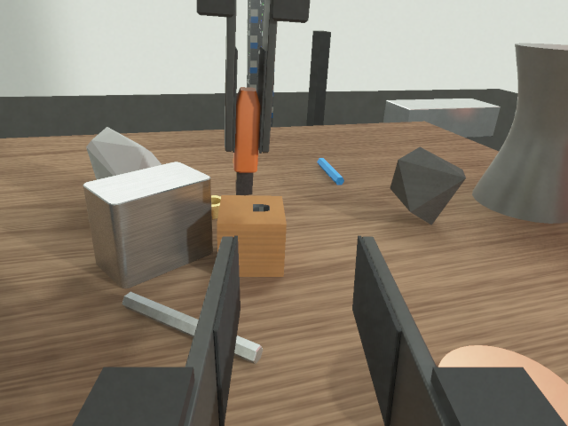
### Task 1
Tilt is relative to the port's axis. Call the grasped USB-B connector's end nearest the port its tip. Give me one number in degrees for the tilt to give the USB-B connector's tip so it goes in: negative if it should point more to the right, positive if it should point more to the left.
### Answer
-2°

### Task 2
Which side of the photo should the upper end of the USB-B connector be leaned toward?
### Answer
The left.

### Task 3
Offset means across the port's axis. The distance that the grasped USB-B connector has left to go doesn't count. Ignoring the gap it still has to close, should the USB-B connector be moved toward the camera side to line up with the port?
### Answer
No

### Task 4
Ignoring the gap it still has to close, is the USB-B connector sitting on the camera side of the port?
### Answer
Yes

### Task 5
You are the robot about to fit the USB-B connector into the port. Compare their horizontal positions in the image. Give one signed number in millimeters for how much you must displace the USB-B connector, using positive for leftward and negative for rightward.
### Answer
-8.4 mm
